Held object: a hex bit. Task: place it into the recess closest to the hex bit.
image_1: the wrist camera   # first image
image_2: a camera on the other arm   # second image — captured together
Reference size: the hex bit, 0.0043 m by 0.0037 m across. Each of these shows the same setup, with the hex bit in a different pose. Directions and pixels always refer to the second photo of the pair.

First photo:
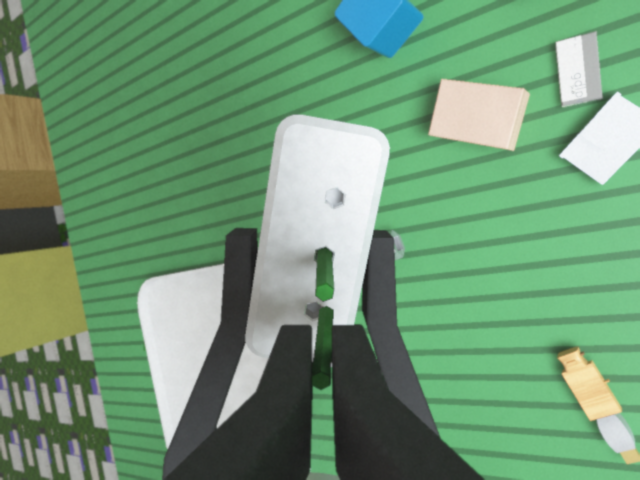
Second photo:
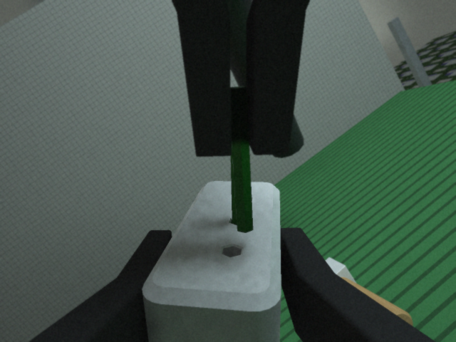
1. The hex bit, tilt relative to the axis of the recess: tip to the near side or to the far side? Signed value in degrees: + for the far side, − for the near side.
0.8
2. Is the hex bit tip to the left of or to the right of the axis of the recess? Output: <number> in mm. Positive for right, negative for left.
3.2
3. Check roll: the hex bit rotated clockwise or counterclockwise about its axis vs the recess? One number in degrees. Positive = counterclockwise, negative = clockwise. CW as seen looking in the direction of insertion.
10.4
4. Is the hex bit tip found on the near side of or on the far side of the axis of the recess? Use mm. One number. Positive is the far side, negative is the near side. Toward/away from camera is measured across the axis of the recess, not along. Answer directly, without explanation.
1.6
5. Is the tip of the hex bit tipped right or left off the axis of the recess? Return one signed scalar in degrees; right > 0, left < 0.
2.3
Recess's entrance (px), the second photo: (231, 250)
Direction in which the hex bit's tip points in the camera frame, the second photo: [0.07, 0.94, 0.32]

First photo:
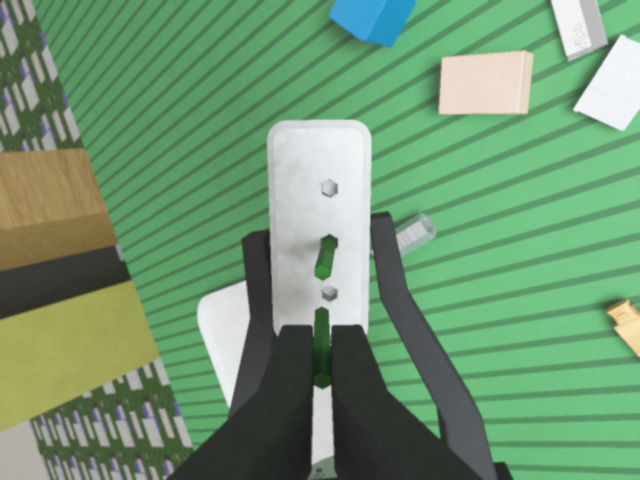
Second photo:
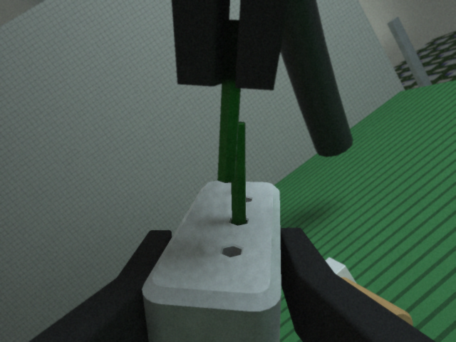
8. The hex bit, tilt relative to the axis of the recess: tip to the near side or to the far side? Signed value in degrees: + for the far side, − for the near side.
0.4
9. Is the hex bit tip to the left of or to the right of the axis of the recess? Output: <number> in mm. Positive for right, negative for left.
-0.9
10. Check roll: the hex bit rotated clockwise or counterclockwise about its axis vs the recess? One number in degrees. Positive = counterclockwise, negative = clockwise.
0.0
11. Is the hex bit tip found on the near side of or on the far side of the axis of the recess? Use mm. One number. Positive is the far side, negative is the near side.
1.2
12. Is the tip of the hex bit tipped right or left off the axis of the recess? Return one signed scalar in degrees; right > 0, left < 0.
-4.3
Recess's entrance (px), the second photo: (231, 250)
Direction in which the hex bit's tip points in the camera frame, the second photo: [-0.05, 0.95, 0.32]

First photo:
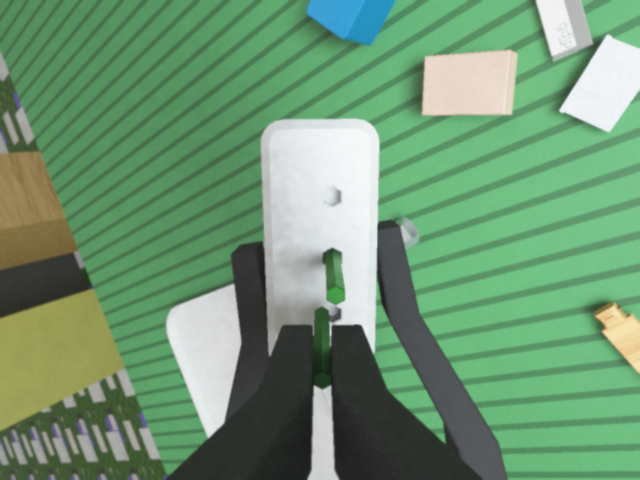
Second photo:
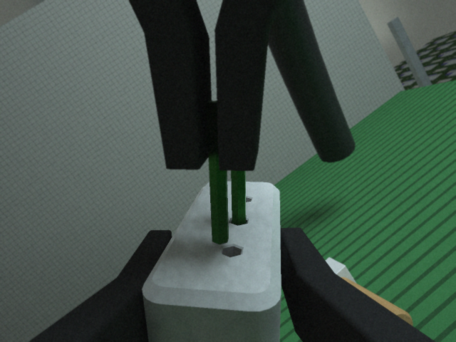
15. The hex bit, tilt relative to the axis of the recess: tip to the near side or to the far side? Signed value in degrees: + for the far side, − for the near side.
0.0
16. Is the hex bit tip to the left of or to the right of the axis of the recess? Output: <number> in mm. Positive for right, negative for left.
-2.6
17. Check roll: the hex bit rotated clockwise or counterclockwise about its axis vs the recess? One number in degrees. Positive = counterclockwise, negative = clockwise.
0.4
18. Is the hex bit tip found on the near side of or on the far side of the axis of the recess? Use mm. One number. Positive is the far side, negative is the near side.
1.5
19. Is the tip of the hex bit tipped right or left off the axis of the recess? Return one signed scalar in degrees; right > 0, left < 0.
0.0
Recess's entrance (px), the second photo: (231, 250)
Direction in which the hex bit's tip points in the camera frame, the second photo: [0.02, 0.95, 0.31]

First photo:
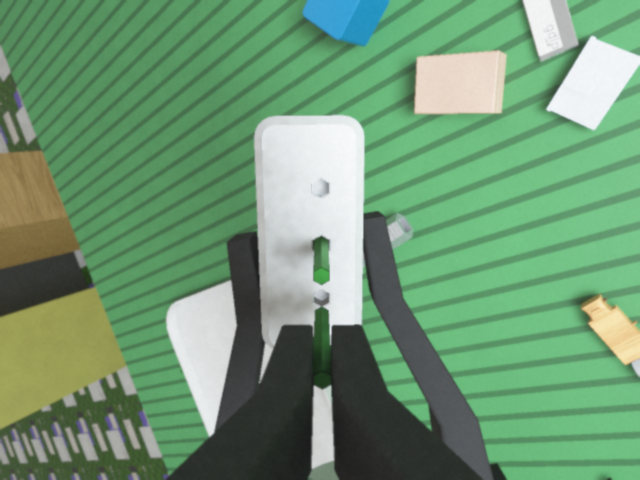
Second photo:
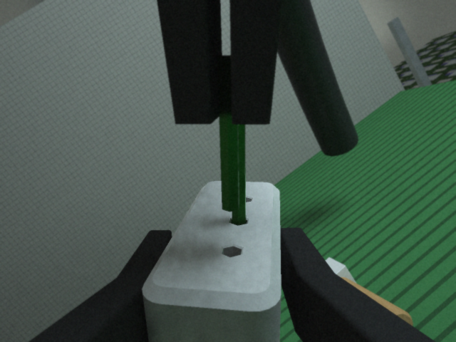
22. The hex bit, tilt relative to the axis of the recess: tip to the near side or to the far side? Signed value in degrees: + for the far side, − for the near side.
0.0
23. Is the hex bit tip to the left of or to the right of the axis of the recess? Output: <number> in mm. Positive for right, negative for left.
0.0
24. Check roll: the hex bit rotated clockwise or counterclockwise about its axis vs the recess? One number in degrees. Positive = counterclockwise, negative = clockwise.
0.0
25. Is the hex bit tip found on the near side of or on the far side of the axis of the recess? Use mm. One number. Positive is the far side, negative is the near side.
0.0
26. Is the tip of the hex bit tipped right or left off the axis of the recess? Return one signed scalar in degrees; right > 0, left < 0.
0.0
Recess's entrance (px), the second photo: (231, 250)
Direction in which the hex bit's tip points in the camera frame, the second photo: [0.02, 0.95, 0.31]
